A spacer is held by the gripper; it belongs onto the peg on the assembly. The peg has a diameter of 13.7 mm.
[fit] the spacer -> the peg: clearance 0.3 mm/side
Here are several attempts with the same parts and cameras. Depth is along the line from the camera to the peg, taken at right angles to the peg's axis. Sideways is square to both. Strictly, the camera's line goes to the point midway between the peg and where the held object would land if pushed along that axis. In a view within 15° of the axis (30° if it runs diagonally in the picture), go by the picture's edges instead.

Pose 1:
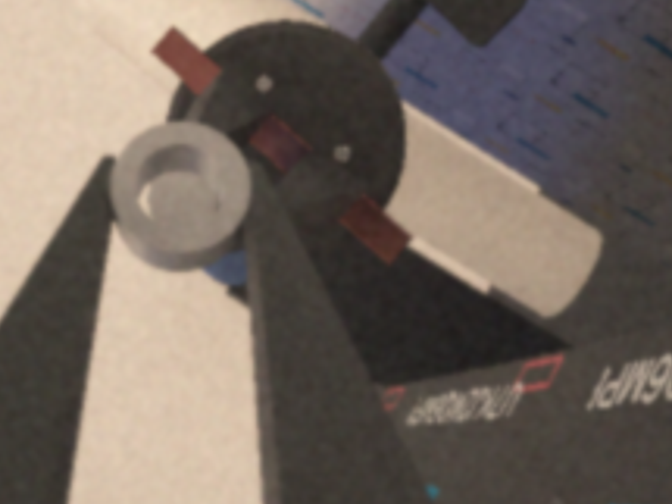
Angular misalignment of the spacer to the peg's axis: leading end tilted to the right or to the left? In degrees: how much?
8° left
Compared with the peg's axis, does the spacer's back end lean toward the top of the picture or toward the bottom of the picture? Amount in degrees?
11° up
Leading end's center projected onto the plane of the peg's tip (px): (195, 226)
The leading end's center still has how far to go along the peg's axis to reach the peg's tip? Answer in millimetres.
Unclear when looking along the axis: probably 18 to 39 mm. A side view would settle it.

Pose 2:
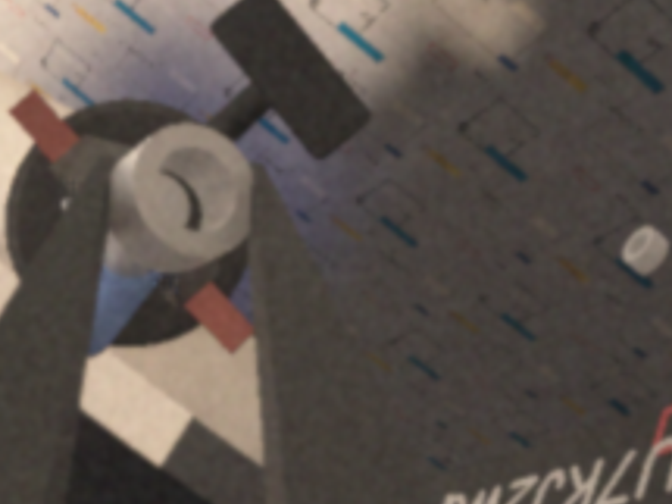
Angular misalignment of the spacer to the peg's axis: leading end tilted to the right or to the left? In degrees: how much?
12° left
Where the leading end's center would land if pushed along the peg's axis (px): (151, 230)
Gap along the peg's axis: 12.6 mm

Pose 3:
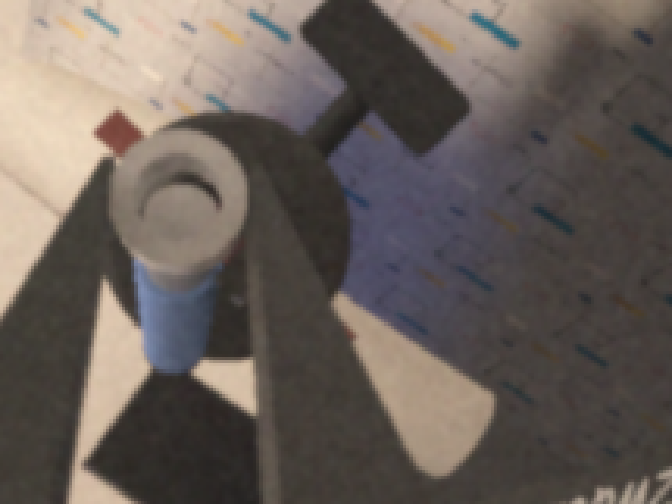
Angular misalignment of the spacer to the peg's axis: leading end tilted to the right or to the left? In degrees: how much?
3° right
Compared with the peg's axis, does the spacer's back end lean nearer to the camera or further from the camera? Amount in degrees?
8° nearer
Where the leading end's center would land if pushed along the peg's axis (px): (180, 227)
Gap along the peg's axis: 9.3 mm

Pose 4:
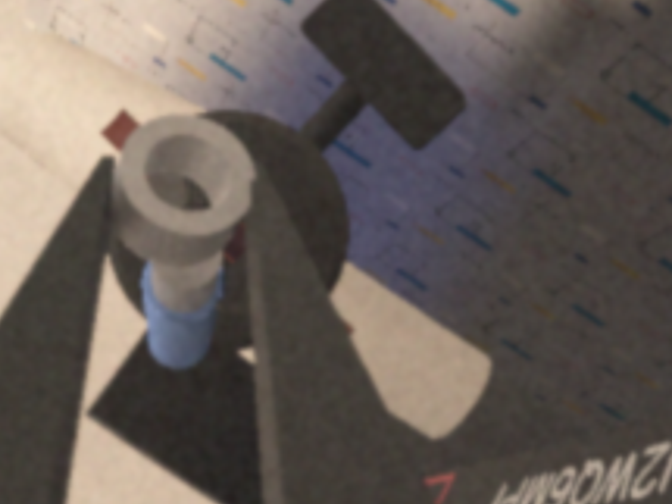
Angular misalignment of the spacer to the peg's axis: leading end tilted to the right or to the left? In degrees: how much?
12° left
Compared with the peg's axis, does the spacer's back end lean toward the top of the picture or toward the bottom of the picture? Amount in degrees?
13° up
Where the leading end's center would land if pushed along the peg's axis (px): (171, 242)
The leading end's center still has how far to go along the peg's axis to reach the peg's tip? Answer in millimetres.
Unclear when looking along the axis: probably 20 to 41 mm. A side view would settle it.

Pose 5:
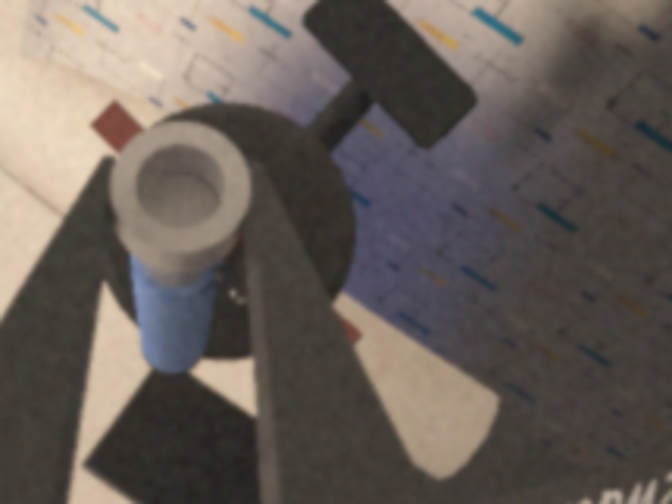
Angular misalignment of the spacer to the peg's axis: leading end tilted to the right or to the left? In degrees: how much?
0°
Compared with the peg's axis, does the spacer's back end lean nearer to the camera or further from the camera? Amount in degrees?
0°
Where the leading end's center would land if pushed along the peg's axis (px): (179, 210)
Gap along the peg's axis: 0.1 mm
